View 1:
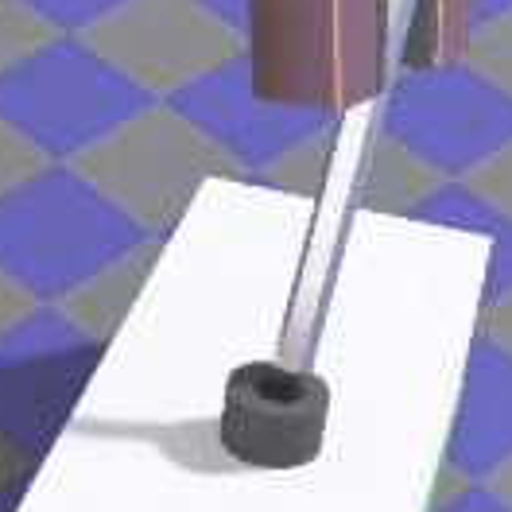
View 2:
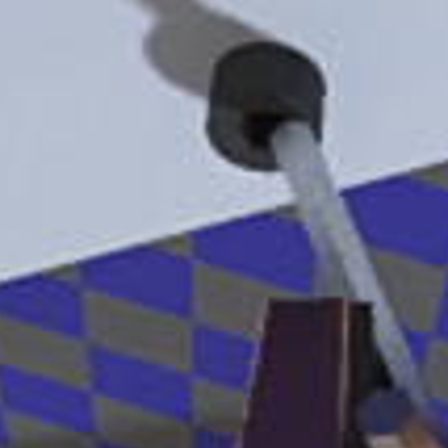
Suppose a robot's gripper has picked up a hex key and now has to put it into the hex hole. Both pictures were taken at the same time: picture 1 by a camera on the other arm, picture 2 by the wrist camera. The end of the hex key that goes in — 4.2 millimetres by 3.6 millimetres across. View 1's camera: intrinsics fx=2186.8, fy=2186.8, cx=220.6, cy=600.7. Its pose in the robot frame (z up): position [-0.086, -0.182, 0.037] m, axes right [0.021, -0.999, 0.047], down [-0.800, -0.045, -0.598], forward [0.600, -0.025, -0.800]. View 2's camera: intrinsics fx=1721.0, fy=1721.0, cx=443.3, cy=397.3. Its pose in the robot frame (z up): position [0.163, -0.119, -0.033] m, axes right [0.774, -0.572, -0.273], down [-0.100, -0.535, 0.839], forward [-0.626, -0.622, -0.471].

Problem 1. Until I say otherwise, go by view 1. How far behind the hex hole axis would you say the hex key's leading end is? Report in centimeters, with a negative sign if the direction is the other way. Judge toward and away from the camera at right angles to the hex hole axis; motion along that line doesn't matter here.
+0.23
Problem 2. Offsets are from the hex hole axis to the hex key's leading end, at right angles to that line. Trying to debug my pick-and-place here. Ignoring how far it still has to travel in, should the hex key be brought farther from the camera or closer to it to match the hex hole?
Closer
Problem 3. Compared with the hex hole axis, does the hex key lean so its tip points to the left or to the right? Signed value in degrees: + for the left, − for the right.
+6
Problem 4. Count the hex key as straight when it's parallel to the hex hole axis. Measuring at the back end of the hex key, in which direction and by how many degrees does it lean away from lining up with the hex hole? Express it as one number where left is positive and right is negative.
-6°
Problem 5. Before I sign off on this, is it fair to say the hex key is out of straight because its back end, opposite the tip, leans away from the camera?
Yes
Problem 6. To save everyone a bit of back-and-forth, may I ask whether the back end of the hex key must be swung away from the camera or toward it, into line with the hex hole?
Toward
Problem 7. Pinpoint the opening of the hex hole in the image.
[278, 387]
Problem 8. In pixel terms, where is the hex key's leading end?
[290, 370]
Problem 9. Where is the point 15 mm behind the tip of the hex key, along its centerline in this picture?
[331, 221]
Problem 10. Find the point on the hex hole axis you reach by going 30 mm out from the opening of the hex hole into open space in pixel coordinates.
[323, 100]
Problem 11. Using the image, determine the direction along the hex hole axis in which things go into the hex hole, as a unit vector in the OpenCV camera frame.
[-0.12, 0.79, 0.60]
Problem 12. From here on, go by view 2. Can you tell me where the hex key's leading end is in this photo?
[291, 135]
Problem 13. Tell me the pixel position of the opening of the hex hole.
[264, 132]
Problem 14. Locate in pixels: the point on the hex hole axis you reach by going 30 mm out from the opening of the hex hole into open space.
[235, 411]
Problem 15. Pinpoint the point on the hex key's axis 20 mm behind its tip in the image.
[359, 293]
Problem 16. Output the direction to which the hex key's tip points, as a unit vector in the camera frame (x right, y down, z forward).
[-0.33, -0.73, 0.60]
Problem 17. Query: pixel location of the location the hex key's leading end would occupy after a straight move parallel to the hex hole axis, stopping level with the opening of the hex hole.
[291, 129]
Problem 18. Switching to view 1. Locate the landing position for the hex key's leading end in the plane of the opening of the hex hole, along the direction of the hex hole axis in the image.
[289, 376]
